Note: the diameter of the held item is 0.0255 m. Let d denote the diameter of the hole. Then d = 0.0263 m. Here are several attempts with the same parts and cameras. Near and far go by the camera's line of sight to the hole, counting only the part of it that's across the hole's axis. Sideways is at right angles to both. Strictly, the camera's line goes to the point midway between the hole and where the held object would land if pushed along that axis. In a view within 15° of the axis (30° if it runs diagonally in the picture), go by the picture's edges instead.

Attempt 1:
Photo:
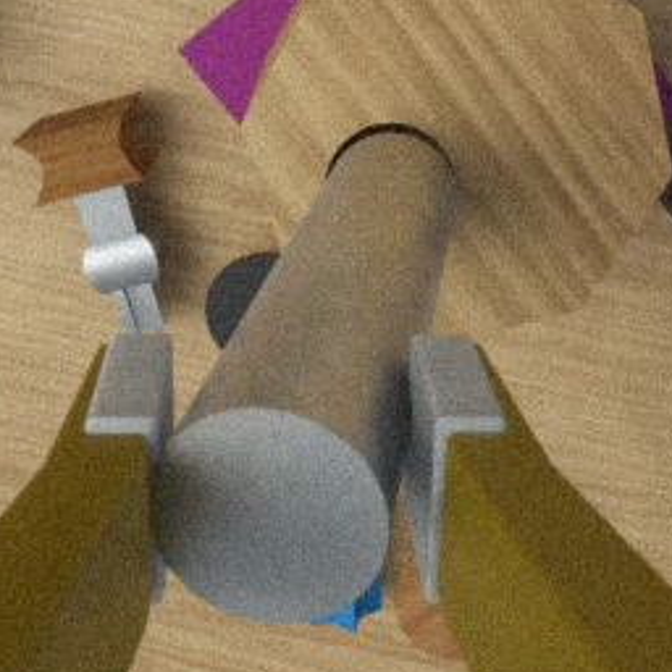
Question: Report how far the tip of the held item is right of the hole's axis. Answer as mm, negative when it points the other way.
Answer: 0

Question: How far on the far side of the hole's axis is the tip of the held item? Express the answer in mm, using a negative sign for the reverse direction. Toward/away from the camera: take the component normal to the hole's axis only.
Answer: 0

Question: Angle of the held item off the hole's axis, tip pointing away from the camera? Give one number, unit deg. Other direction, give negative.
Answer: 1

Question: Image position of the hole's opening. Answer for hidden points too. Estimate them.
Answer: x=389, y=186

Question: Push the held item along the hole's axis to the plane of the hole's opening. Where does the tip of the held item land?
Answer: x=390, y=185

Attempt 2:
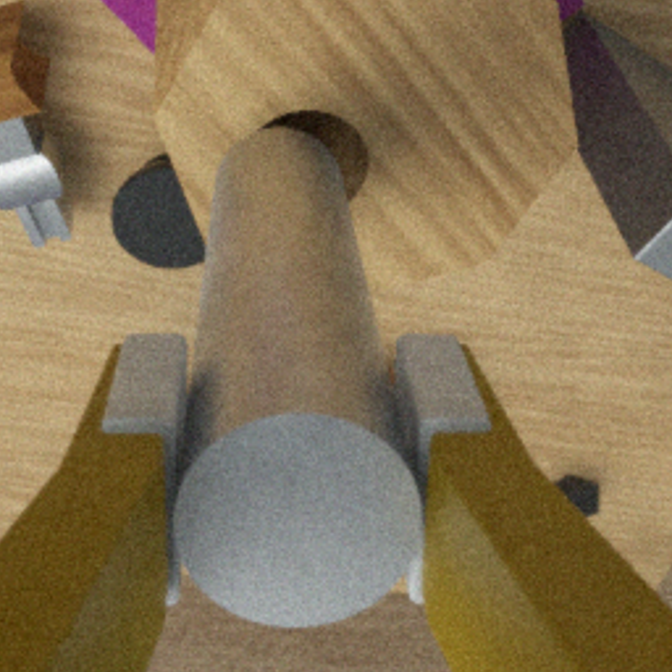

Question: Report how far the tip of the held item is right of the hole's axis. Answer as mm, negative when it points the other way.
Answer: -6

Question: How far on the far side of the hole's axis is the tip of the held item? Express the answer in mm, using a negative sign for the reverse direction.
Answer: -2

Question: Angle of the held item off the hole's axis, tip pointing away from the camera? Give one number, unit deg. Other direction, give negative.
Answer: 17

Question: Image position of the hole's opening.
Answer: x=305, y=166

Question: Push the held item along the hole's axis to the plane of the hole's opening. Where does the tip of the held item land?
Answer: x=275, y=164

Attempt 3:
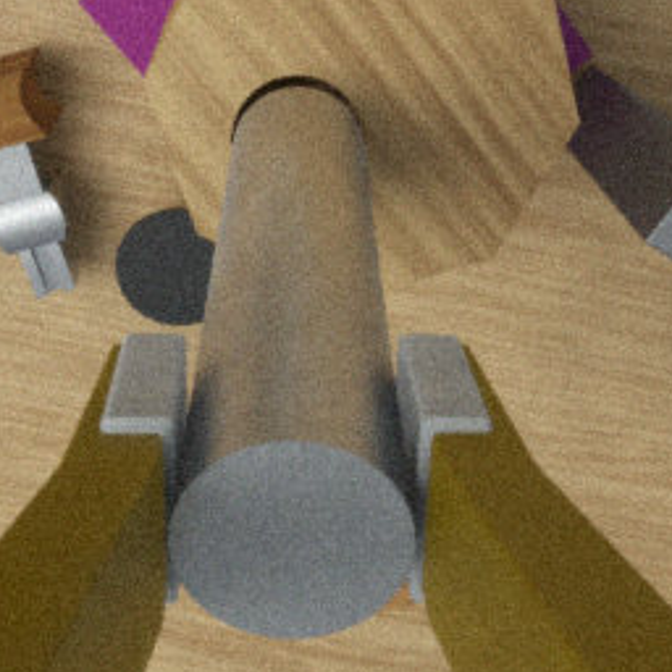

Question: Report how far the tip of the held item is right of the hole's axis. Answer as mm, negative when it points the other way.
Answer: 0

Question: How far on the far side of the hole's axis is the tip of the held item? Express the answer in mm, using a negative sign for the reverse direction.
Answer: 0

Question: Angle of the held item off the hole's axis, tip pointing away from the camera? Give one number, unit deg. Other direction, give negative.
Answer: -3

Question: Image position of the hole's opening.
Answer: x=297, y=139

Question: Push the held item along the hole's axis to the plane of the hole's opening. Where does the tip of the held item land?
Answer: x=297, y=139

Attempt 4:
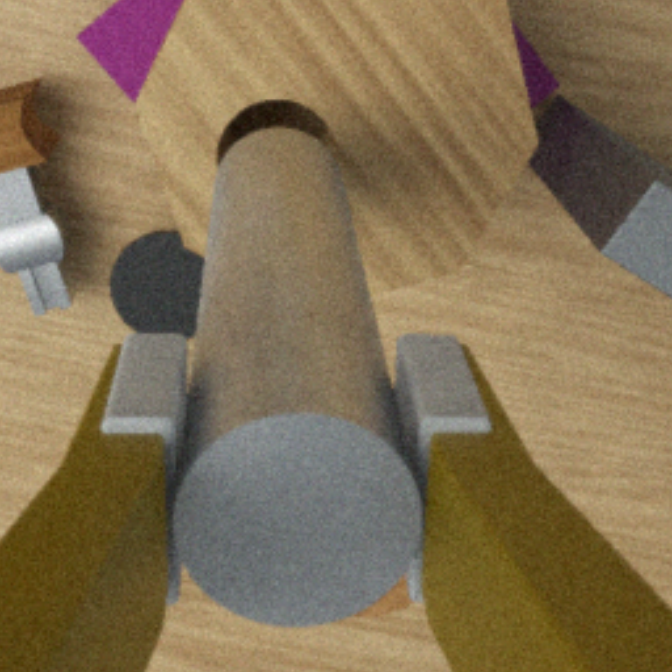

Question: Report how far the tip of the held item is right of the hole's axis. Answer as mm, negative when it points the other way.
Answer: 0

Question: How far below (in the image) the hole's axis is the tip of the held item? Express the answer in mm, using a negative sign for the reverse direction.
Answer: 0

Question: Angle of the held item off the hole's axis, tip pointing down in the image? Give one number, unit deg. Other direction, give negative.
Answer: 0

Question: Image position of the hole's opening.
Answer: x=277, y=159

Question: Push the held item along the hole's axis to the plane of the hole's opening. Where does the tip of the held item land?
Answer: x=277, y=159

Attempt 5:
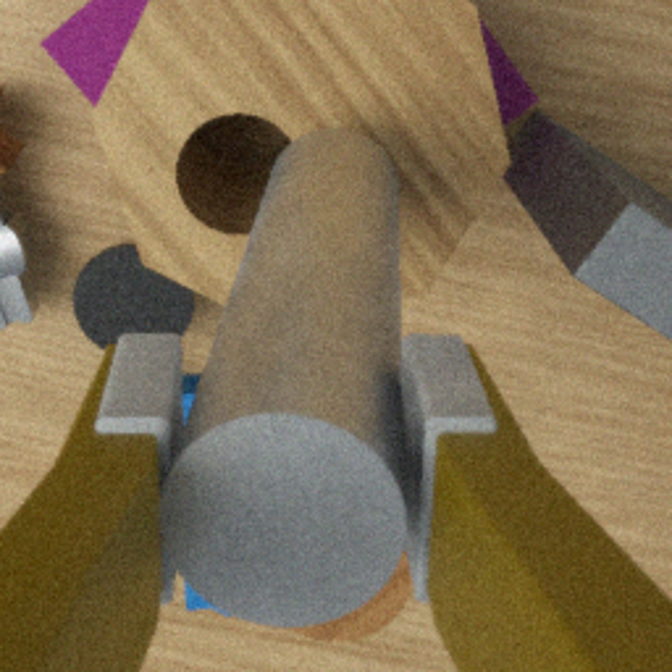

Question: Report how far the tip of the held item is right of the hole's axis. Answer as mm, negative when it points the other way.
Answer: 19

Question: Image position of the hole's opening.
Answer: x=239, y=175

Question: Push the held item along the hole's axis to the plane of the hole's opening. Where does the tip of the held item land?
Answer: x=329, y=170

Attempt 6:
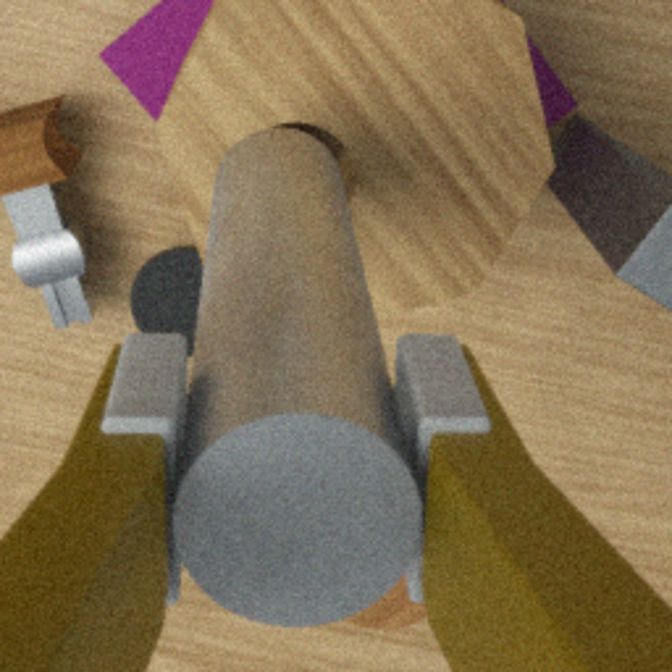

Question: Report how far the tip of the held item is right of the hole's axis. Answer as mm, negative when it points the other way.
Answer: -3

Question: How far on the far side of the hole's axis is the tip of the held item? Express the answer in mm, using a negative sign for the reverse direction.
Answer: -5

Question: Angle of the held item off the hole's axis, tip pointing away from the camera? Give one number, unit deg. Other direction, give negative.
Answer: 0

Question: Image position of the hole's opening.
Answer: x=295, y=181

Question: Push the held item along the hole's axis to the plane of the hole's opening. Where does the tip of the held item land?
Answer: x=279, y=158

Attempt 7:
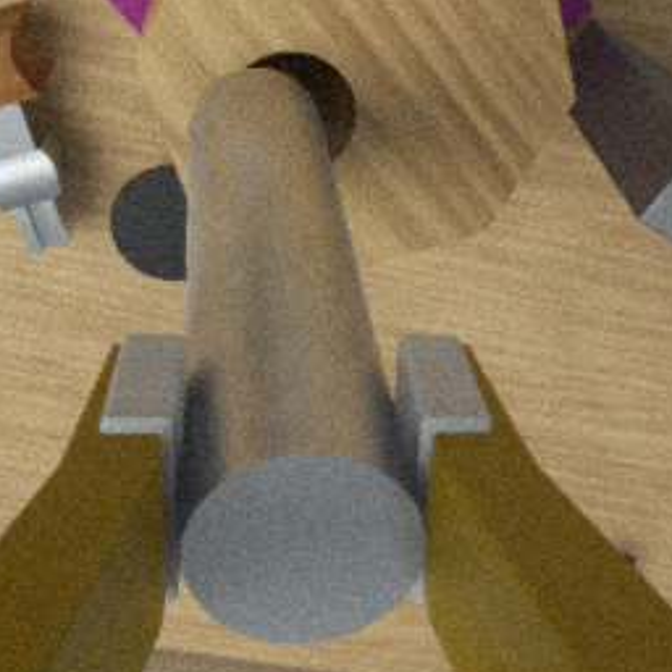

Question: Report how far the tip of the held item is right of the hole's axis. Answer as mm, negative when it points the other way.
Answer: -7

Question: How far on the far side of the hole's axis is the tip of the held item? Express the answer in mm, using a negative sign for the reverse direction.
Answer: 0

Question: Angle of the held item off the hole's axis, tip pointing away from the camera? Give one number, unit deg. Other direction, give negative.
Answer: 0

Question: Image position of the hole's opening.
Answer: x=290, y=115

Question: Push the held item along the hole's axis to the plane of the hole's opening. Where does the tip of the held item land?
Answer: x=255, y=117

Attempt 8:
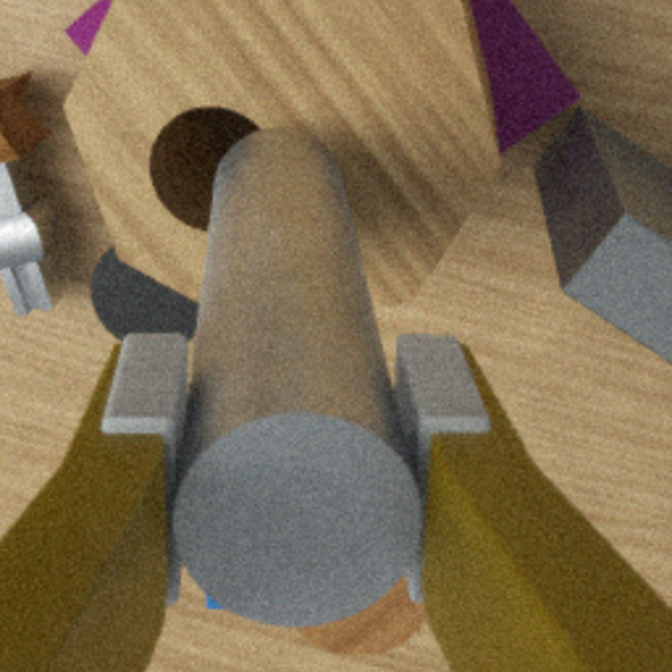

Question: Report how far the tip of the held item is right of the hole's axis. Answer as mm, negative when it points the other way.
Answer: 13

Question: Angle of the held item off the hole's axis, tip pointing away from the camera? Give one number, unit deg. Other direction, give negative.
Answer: 5

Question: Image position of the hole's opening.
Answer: x=213, y=170

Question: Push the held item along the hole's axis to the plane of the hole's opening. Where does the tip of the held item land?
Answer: x=281, y=185
